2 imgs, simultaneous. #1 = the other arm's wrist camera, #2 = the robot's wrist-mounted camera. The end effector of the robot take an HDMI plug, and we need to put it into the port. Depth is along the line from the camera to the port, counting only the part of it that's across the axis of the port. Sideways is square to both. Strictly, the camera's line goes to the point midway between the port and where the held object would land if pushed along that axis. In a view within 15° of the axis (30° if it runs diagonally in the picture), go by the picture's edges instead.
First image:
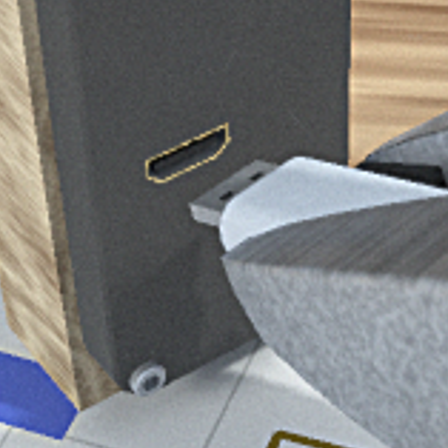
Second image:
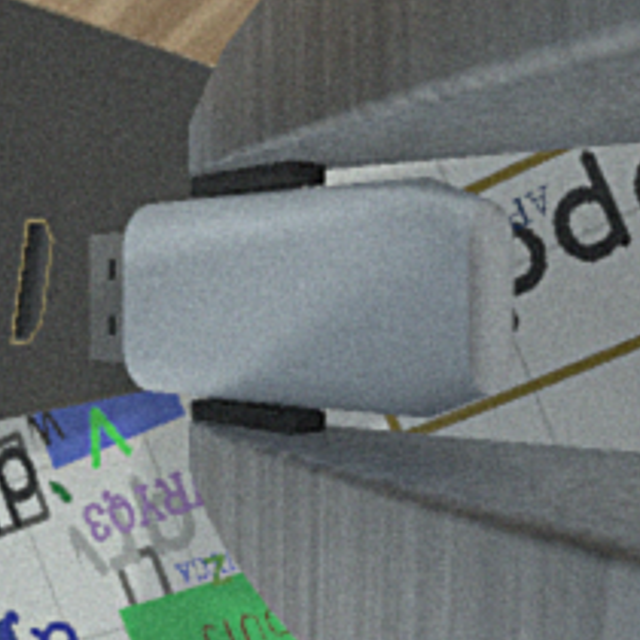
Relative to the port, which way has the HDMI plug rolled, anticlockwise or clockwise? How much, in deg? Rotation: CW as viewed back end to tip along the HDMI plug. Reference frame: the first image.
0 degrees
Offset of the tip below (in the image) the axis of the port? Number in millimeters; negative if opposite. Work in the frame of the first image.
0.4
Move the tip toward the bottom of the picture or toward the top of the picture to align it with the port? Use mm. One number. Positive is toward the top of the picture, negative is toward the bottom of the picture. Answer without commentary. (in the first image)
0.4
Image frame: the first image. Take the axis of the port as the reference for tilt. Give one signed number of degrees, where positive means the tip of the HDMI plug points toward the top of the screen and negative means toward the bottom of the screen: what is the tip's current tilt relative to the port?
-19
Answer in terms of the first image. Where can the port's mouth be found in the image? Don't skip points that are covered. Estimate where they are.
x=188, y=155
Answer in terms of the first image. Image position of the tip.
x=226, y=194
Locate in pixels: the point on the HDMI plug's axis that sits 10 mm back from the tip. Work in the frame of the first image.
x=272, y=206
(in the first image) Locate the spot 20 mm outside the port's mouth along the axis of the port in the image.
x=264, y=226
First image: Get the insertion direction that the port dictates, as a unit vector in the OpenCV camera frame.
[-0.61, -0.54, 0.58]
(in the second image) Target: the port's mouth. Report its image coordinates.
x=32, y=282
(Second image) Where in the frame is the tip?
x=104, y=297
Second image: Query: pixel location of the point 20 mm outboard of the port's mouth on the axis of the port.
x=174, y=315
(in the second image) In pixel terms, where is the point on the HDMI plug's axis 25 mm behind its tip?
x=261, y=297
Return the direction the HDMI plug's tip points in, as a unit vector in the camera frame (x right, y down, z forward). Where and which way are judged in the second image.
[-0.72, 0.00, 0.70]
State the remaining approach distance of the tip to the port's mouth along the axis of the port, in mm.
10.0 mm
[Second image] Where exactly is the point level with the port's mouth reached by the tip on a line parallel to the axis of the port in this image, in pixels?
x=37, y=281
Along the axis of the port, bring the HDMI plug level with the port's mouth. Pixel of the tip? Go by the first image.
x=188, y=159
